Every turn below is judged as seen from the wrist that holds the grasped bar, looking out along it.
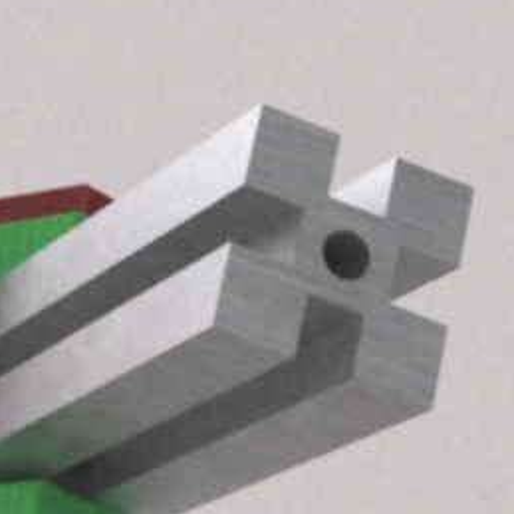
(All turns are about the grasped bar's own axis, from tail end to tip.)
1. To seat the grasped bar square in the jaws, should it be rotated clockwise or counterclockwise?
Clockwise

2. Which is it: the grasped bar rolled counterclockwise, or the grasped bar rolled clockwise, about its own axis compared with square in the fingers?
Counterclockwise
